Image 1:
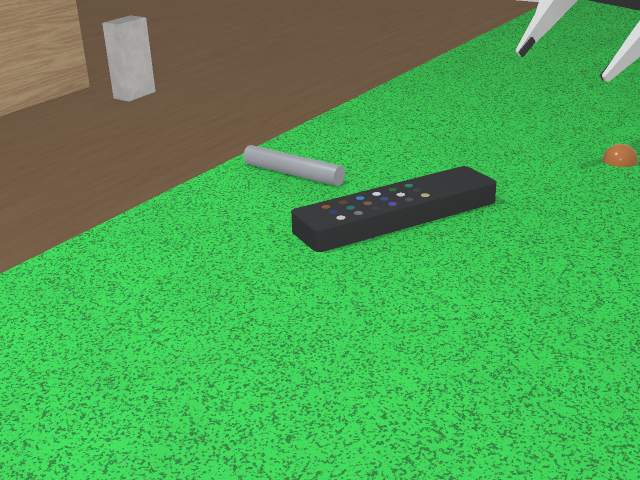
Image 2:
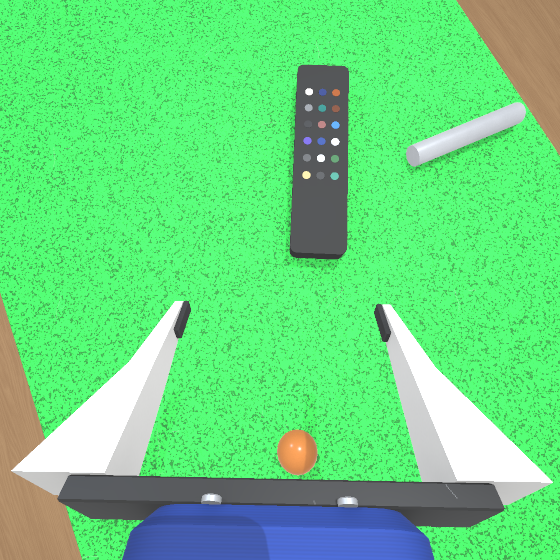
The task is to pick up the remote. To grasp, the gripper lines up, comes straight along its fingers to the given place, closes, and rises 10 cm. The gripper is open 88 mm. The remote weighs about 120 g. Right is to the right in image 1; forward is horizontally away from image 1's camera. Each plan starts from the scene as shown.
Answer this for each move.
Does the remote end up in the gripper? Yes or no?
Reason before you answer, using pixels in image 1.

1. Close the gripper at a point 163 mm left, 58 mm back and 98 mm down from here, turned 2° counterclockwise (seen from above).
Open fingertips: (334, 193) and (397, 229)
Their height above the table: 13 mm
Way in: clear.
The fingers overlap it by 12 mm from their tips.
Width at the pads: 47 mm
Once gripped, the pads press on it about 5° from head-on.
Weight: about 120 g
Center of mass: (396, 206)
The pads can hold that.
Answer: Yes

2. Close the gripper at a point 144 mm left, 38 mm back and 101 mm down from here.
Open fingertips: (357, 185) and (417, 221)
Their height above the table: 11 mm
Way in: clear.
The fingers overlap it by 16 mm from their tips.
Width at the pads: 46 mm
Once gripped, the pads press on it head-on.
Weight: about 120 g
Center of mass: (396, 206)
The pads can hold that.
Answer: Yes

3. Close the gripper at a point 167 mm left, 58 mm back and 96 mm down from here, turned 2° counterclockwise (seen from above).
Open fingertips: (329, 191) and (392, 227)
Their height above the table: 15 mm
Way in: clear.
The fingers overlap it by 10 mm from their tips.
Width at the pads: 46 mm
Once gripped, the pads press on it about 5° from head-on.
Weight: about 120 g
Center of mass: (396, 206)
The pads can hold that.
Answer: Yes

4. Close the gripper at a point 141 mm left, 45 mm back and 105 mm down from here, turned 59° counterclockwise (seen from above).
Open fingertips: (336, 211) and (442, 209)
Their height above the table: 7 mm
Way in: a finger hits the remote at (443, 187).
Answer: No

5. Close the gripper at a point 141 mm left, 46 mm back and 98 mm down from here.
Open fingertips: (360, 187) and (421, 223)
Their height above the table: 13 mm
Way in: clear.
The fingers overlap it by 13 mm from their tips.
Width at the pads: 46 mm
Once gripped, the pads press on it head-on.
Weight: about 120 g
Center of mass: (396, 206)
The pads can hold that.
Answer: Yes
